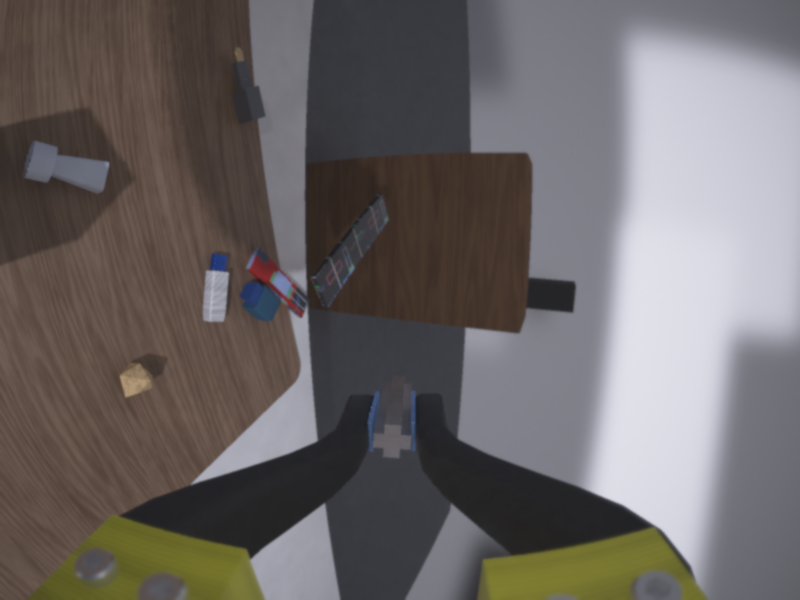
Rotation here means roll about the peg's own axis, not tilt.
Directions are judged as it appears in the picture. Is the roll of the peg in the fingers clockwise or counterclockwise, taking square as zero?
Clockwise

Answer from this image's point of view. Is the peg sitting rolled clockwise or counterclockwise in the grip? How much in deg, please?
Clockwise, 5°

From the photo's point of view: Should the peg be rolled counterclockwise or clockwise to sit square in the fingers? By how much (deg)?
Counterclockwise, 5°
